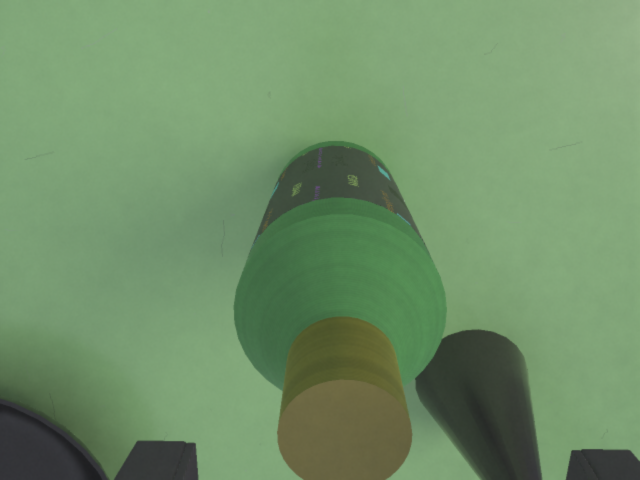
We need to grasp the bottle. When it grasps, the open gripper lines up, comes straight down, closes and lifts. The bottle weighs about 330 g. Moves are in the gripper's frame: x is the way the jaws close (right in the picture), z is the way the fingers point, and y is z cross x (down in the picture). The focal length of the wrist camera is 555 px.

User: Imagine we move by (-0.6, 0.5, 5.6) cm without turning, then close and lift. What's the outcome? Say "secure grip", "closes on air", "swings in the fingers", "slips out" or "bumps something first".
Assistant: secure grip

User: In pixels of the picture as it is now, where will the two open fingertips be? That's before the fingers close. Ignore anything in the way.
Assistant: (224, 337) and (457, 341)

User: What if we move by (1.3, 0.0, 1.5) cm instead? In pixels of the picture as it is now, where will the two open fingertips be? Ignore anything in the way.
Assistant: (280, 418) and (599, 424)

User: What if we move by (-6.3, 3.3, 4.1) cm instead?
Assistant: (2, 456) and (241, 461)

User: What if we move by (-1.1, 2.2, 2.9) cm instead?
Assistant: (182, 457) and (451, 463)

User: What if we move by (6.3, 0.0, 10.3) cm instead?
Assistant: (446, 260) and (629, 263)

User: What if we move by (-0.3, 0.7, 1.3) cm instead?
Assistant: (198, 451) and (515, 457)
